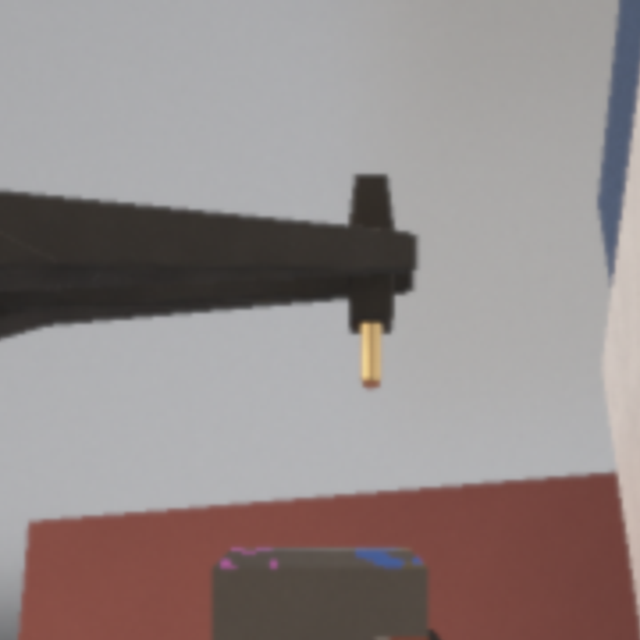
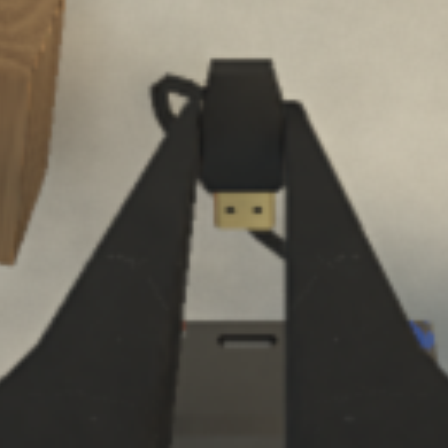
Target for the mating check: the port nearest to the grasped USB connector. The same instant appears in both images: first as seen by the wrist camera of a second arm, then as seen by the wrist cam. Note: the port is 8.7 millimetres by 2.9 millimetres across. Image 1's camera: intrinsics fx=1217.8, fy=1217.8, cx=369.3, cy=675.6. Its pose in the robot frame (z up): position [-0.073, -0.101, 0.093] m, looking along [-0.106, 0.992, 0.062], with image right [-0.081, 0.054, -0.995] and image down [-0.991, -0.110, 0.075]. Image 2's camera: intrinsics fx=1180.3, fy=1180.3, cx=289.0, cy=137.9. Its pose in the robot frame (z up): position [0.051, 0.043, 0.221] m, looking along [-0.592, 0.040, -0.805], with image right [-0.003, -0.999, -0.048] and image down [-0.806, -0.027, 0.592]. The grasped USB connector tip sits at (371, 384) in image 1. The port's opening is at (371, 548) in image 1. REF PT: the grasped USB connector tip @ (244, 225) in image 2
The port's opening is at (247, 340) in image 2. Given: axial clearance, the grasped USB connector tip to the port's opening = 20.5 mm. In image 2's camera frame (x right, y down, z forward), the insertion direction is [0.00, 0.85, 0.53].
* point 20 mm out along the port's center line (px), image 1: (371, 388)
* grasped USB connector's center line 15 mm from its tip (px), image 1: (371, 261)
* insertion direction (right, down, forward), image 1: [0.00, 0.99, 0.11]
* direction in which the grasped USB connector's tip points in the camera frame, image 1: [0.00, 0.99, 0.11]
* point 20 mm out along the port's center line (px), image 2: (244, 227)
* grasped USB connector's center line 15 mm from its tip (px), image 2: (242, 130)
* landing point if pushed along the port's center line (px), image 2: (247, 340)
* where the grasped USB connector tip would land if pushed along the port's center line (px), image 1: (371, 548)

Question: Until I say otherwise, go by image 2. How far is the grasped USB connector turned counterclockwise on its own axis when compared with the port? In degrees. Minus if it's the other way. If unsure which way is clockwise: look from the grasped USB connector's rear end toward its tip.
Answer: 0
